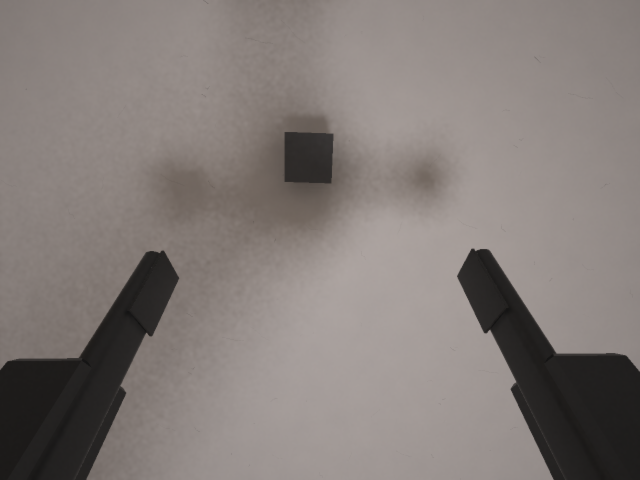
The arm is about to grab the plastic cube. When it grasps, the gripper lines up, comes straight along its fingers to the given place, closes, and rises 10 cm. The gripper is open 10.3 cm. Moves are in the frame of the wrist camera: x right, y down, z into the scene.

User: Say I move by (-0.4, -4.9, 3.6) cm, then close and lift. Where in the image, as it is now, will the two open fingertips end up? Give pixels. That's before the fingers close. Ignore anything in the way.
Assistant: (204, 157) and (416, 156)

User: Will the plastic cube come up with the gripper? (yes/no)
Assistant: yes
